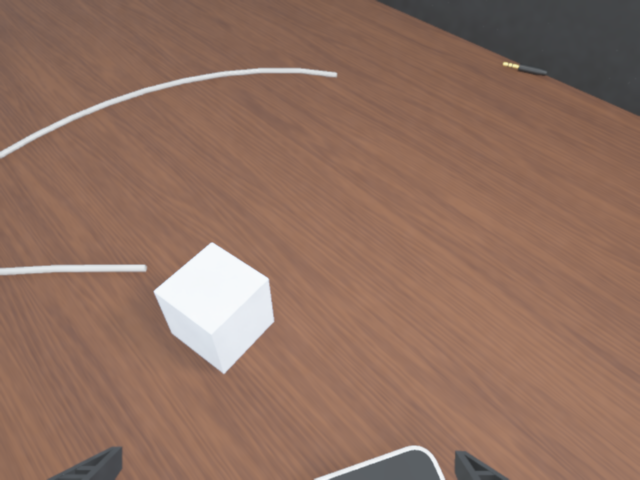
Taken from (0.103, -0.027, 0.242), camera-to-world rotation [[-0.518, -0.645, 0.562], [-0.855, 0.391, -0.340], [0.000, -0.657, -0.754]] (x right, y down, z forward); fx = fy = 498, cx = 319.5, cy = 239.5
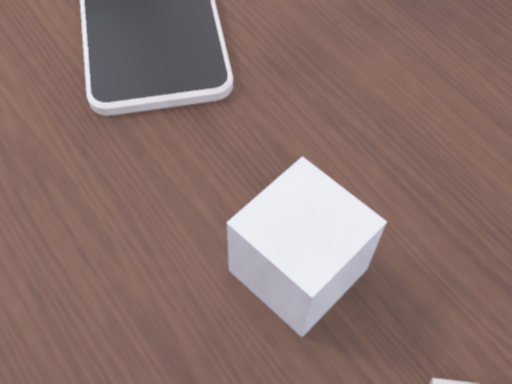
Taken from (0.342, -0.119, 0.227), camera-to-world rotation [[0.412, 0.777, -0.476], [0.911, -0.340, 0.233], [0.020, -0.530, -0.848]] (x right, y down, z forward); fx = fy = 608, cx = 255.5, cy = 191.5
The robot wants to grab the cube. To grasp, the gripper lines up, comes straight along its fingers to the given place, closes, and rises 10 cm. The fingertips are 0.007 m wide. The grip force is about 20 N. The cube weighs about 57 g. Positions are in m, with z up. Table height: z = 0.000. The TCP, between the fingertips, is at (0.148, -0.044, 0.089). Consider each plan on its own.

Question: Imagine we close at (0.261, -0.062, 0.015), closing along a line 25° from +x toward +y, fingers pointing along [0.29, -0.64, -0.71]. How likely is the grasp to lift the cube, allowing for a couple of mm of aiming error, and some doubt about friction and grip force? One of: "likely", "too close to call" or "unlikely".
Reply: likely

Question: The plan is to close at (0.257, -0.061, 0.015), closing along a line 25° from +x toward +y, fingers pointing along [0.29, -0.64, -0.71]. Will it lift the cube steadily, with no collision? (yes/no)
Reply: yes

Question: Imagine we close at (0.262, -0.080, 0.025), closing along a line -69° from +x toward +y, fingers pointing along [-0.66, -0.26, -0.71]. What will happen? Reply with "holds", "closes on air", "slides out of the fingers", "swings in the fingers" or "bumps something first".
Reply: holds

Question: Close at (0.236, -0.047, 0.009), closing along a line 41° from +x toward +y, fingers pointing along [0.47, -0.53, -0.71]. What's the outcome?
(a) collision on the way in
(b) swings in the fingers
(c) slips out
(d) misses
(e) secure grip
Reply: c

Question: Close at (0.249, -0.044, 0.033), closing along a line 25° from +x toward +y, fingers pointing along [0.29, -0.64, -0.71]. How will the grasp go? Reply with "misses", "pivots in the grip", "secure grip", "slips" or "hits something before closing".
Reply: secure grip

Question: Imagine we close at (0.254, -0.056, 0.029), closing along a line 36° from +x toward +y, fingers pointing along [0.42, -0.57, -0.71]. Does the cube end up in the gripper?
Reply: Yes

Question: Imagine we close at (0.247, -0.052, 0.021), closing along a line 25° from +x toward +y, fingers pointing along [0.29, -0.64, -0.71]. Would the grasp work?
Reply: Yes

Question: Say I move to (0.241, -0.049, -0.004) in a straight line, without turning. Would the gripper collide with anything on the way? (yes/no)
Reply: yes
